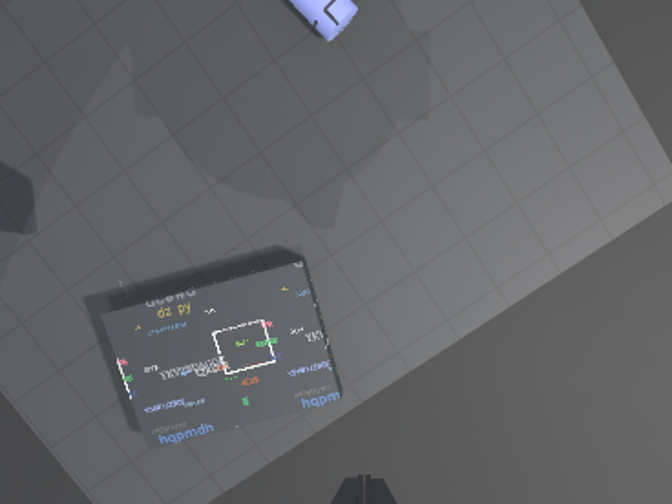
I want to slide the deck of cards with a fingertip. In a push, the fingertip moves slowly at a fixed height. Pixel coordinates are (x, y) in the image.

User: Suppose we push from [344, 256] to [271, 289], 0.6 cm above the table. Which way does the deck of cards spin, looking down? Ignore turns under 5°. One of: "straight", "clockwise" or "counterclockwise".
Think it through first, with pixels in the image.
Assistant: In the image, it goes mostly left.
The center of mass is at [226, 353].
The push's line passes above the center of mass.
Pushing left, above the center of mass, turns it counterclockwise.
Answer: counterclockwise
